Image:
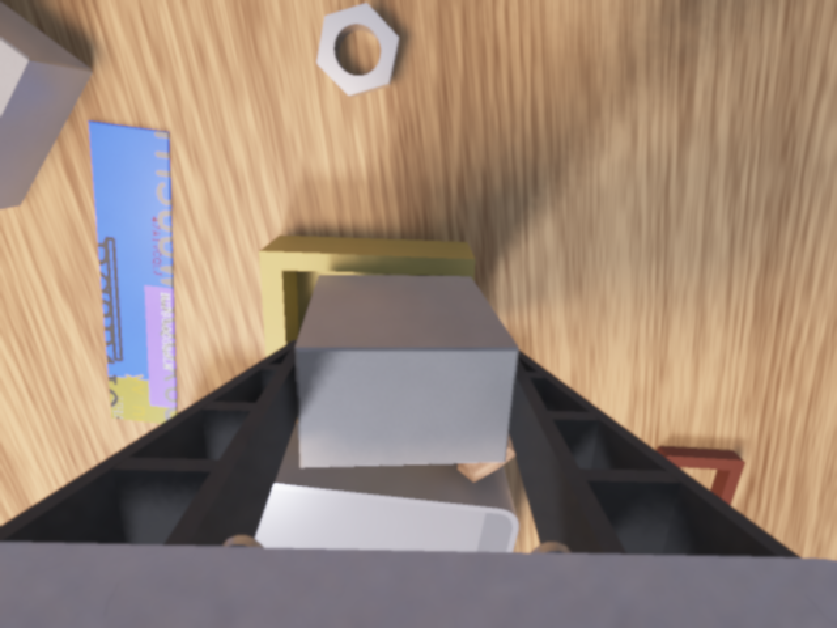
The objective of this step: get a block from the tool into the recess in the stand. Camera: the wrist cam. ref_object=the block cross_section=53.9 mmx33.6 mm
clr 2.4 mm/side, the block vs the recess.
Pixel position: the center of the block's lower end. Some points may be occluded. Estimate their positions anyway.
(394, 318)
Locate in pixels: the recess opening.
(362, 322)
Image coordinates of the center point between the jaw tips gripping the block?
(404, 365)
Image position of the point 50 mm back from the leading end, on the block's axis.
(403, 383)
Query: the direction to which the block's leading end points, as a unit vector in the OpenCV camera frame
[-0.10, -0.34, 0.94]
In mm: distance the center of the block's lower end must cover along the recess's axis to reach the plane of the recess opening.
4 mm
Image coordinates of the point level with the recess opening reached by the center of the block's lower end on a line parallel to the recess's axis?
(395, 315)
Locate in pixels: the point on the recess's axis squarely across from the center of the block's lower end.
(361, 325)
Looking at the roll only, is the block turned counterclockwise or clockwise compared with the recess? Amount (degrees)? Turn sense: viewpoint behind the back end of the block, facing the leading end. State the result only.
0°
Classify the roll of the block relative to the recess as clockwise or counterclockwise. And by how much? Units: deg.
0°
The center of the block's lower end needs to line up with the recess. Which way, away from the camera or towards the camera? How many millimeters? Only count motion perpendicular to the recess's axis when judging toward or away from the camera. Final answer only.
away, 5 mm
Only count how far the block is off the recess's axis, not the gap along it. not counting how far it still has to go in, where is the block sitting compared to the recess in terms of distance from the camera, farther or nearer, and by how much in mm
nearer, 5 mm
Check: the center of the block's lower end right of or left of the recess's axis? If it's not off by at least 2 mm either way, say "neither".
right
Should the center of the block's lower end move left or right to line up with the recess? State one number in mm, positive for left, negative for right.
12
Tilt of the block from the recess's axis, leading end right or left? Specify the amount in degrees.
left, 5°
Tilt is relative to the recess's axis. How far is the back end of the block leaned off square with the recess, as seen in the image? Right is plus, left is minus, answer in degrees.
5°
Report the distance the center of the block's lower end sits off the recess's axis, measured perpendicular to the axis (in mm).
13 mm
